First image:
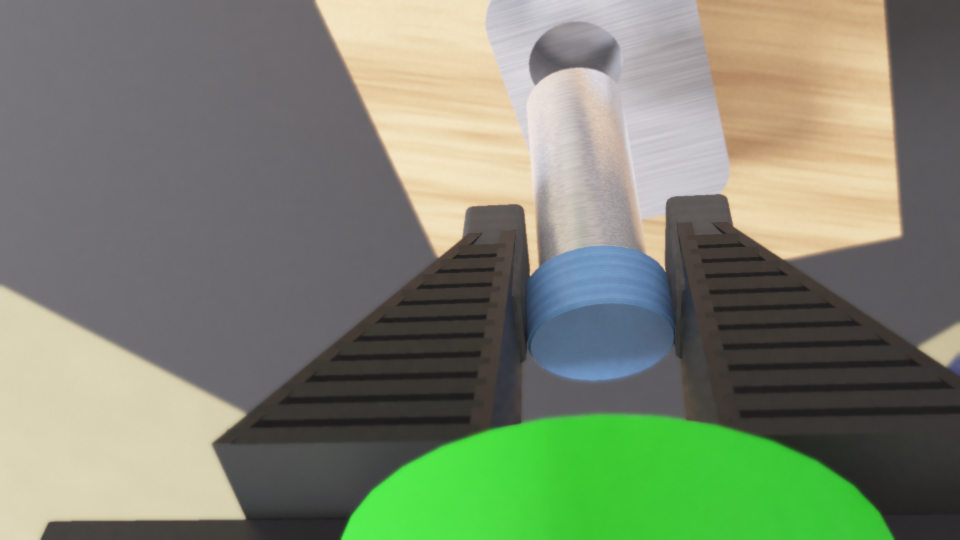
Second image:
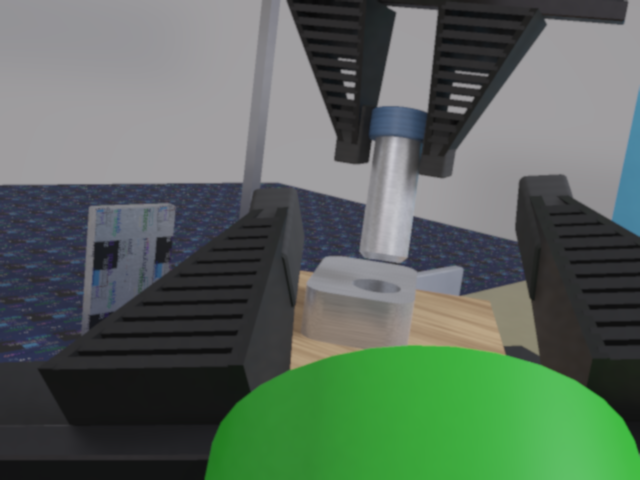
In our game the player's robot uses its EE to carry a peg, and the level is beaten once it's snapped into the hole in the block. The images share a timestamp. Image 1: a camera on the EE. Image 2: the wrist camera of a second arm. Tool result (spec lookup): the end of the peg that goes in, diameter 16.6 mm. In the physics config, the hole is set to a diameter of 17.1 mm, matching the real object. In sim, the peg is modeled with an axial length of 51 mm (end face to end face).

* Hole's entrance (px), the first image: [575, 65]
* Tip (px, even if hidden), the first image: [573, 96]
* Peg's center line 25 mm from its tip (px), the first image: [585, 204]
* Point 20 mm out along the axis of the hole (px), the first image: [576, 124]
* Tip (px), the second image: [382, 260]
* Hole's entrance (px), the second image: [376, 285]
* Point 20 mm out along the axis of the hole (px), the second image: [384, 229]
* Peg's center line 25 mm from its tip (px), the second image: [392, 188]
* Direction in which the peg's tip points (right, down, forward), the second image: [-0.14, 0.99, -0.03]
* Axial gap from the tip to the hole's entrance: 9 mm
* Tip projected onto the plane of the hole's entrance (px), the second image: [378, 285]
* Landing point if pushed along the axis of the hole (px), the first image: [573, 71]

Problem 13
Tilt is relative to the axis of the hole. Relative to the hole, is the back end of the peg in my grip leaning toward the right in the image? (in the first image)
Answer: Yes

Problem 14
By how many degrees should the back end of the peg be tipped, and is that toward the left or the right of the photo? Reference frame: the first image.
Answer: 4°, toward the left.

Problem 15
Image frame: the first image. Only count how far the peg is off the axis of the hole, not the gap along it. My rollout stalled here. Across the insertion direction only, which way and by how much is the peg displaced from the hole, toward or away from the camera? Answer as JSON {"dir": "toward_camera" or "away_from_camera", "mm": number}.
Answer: {"dir": "away_from_camera", "mm": 1}

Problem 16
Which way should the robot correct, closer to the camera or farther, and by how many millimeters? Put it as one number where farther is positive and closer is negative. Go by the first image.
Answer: -1 mm

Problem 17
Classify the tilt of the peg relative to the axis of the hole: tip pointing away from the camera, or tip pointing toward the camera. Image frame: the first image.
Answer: Toward

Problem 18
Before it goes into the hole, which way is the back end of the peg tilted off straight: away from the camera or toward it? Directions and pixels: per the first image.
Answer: The back end is tilted 12° away from the camera.

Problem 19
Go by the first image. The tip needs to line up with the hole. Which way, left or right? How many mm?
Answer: 0 mm
